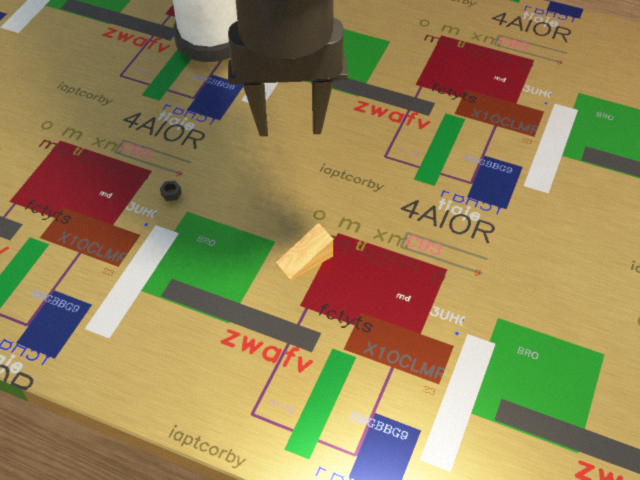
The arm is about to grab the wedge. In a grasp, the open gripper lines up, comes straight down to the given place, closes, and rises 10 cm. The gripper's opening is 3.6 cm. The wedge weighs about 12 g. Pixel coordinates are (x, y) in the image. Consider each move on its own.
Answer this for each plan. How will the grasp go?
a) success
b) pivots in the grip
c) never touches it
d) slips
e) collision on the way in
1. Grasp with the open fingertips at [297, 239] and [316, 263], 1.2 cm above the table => a
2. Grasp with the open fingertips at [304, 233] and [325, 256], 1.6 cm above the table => a
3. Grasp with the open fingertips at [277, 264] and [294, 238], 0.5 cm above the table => d
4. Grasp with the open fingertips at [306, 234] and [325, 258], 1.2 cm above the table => a
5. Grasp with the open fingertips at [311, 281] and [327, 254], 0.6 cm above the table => e
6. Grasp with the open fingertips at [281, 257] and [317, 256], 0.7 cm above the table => e
